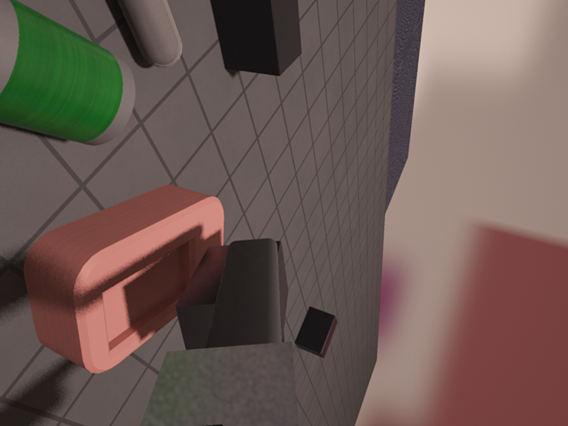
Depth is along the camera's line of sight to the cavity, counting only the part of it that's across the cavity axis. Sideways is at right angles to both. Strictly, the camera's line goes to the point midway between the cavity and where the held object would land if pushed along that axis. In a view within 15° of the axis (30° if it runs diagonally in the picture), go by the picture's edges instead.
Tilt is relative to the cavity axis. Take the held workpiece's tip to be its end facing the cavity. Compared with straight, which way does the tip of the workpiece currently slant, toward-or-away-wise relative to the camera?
Toward the camera
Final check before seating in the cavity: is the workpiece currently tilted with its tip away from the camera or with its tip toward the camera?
It is tilted with its tip 8° toward the camera.
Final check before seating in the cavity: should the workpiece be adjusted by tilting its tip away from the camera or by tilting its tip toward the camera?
It should be adjusted by tilting its tip 8° away from the camera.
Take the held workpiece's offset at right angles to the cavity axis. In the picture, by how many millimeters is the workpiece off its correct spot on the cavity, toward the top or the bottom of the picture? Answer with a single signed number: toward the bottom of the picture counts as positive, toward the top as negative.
-3.8 mm
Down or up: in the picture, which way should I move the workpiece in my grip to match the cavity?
down
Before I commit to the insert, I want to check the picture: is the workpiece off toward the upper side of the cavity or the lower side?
It's off toward the upper side in the picture.
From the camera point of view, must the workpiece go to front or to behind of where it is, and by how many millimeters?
To front, 3.1 mm
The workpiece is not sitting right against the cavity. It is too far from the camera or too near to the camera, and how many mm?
Too far from the camera, by 3.1 mm.
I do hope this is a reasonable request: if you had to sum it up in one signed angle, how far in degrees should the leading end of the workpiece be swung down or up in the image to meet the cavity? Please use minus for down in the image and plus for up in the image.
+25°
